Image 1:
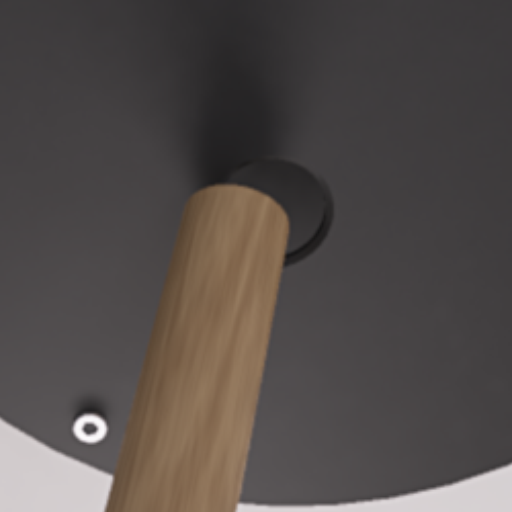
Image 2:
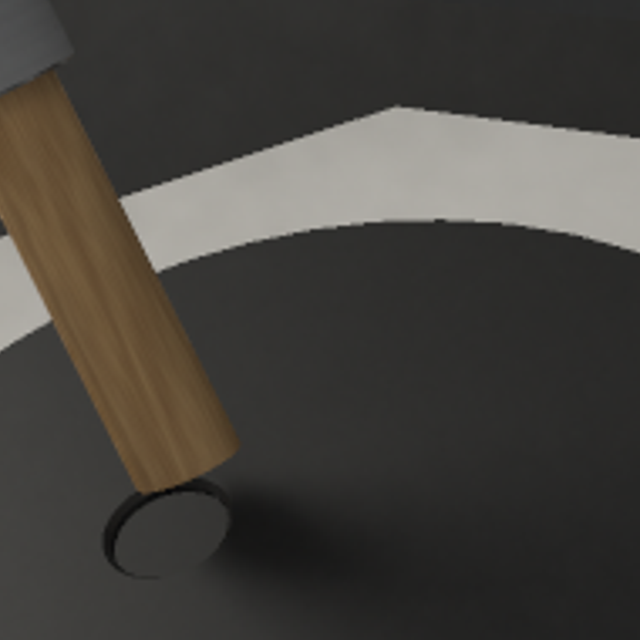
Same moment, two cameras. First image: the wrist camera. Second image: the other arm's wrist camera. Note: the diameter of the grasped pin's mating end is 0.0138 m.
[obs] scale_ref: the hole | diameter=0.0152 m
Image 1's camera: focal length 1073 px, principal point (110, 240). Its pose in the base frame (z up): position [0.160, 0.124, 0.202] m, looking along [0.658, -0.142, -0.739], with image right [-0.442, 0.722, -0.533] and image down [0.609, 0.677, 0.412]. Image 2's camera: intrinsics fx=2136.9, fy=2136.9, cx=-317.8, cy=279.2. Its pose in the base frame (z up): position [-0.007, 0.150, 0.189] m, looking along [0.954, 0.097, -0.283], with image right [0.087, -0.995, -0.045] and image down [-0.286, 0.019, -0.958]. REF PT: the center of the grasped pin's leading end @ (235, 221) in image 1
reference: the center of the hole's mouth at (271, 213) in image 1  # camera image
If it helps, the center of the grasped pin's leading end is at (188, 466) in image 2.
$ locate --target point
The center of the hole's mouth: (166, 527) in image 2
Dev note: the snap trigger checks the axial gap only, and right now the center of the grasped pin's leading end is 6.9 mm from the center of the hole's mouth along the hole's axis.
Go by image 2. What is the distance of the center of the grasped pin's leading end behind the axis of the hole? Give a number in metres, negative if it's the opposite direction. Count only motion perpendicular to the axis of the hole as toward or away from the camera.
0.001

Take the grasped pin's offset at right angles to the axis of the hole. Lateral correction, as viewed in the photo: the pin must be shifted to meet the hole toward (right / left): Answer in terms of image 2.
Left

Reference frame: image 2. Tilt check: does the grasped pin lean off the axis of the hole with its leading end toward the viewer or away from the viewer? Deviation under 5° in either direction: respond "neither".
toward

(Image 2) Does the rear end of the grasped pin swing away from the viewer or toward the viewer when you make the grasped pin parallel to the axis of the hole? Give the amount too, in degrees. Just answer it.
toward, 29°
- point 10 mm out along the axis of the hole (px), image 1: (280, 245)
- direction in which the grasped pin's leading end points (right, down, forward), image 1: [0.24, -0.76, 0.60]
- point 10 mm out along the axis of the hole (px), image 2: (138, 473)
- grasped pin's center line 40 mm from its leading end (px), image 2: (43, 176)
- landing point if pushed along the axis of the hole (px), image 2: (207, 503)
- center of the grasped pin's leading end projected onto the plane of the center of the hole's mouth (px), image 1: (231, 200)

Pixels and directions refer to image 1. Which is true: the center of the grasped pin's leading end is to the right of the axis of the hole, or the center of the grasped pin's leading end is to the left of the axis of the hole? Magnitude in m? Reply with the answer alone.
left, 0.005 m

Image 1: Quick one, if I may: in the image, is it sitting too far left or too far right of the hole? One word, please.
left
